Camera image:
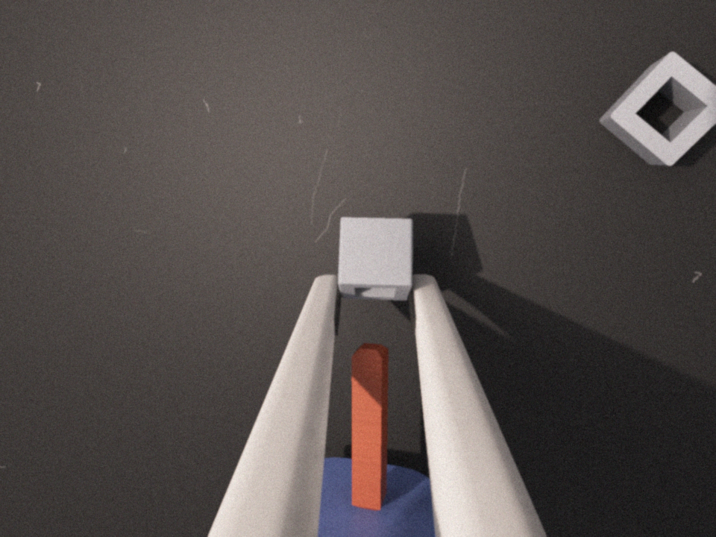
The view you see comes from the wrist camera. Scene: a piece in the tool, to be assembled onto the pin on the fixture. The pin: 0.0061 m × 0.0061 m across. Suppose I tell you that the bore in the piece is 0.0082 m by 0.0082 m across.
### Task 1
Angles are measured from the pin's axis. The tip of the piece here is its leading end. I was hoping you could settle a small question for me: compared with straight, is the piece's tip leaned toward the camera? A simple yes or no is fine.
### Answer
Yes
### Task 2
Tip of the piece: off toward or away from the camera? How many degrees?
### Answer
Toward, 27°
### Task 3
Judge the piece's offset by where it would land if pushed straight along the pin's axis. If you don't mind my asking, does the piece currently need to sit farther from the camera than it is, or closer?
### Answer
closer
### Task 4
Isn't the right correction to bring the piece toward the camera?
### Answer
Yes
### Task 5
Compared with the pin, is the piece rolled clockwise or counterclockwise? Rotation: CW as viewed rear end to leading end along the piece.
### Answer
Counterclockwise
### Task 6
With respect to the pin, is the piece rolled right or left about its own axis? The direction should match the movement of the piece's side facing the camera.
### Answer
Right
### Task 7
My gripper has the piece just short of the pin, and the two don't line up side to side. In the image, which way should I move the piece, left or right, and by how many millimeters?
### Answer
Left, 0.8 mm
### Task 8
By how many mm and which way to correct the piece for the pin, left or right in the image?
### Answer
0.8 mm left
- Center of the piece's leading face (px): [374, 292]
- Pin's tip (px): [370, 346]
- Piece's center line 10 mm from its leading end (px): [375, 246]
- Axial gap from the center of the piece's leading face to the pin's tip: 10.4 mm
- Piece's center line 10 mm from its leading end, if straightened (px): [375, 244]
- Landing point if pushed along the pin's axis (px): [374, 340]
